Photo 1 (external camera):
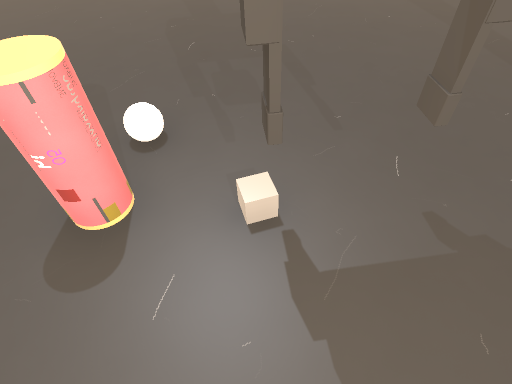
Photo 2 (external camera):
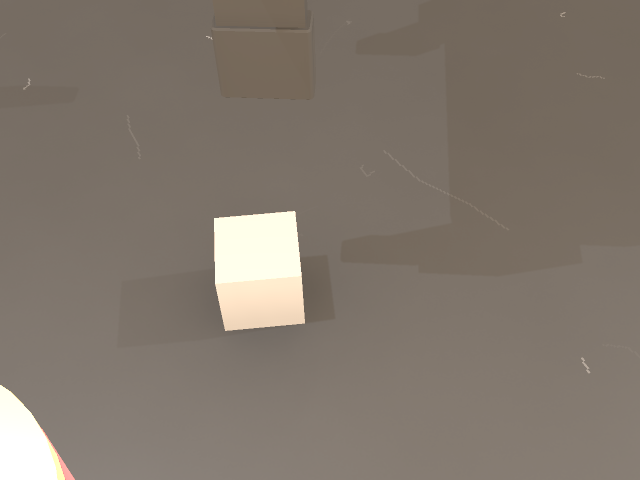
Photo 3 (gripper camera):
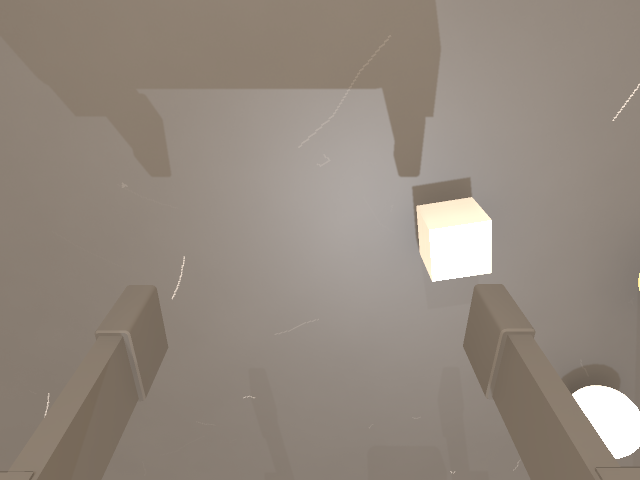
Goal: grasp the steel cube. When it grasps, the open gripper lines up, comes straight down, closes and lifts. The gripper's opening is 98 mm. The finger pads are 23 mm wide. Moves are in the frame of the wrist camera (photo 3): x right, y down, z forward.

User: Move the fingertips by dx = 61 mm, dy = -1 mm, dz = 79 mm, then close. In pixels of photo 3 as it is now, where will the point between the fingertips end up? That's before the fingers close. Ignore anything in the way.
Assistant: [438, 286]

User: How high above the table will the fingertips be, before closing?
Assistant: 13 mm

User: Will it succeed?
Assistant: No.

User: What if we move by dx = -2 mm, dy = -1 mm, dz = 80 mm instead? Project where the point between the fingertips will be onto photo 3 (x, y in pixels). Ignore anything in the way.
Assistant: [314, 287]

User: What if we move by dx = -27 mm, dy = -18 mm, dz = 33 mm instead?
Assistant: [248, 256]

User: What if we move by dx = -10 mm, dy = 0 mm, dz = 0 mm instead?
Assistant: [285, 317]

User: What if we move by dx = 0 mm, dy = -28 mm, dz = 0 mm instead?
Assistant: [315, 230]

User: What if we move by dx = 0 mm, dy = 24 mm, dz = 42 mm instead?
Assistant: [316, 357]

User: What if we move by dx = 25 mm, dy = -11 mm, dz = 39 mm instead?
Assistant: [376, 273]

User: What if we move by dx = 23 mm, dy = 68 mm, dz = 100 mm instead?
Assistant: [359, 409]
